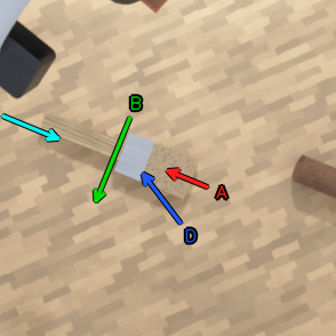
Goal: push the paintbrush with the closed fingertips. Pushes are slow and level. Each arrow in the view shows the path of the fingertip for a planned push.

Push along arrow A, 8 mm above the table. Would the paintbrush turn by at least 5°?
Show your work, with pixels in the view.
The push goes from (207, 186) to (168, 170).
In the view, it goes mostly left.
The center of mass is at (127, 154).
The push's line passes through the center of mass.
Pushing left, through the center of mass, slides it with almost no turn.
Answer: No
